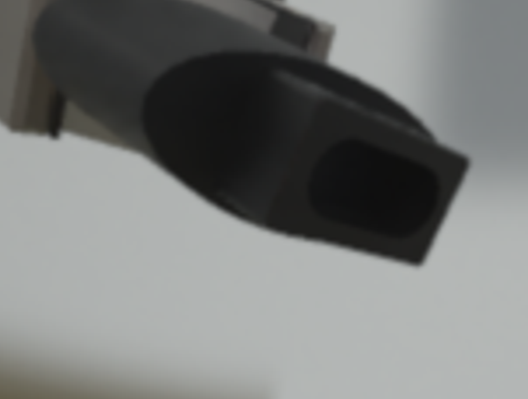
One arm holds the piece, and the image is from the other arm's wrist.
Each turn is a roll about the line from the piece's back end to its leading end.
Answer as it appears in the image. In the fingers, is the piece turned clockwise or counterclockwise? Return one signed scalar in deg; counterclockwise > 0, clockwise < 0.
-10
